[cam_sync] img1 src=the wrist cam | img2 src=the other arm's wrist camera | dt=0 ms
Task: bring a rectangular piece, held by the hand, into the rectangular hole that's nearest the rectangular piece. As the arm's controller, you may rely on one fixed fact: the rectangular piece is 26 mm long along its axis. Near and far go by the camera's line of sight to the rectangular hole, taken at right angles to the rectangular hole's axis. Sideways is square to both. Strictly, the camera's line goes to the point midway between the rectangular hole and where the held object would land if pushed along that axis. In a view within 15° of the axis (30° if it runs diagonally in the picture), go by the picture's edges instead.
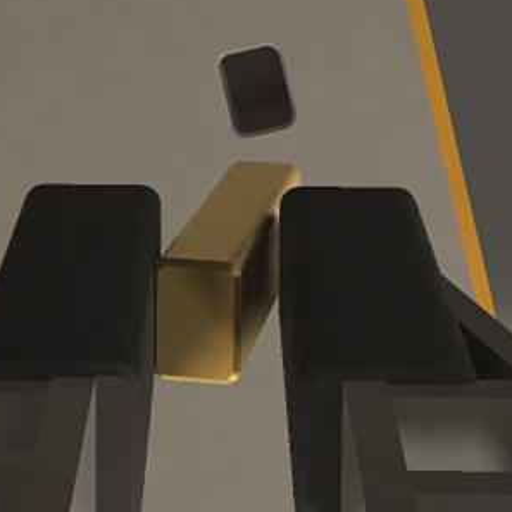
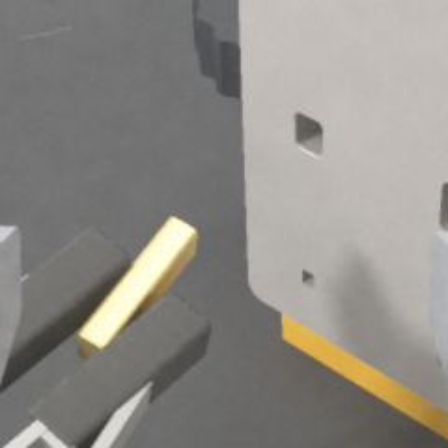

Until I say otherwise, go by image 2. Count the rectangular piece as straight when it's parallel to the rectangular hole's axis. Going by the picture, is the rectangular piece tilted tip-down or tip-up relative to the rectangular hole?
tip-up

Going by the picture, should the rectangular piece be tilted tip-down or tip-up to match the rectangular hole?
tip-down

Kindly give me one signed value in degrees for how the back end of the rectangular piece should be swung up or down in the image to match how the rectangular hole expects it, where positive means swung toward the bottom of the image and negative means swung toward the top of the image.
-12°

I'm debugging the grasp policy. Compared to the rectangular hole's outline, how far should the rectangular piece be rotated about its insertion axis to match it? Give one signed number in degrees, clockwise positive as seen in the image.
-14°

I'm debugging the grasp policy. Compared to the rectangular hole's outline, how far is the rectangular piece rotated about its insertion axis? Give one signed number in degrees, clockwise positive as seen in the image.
14°
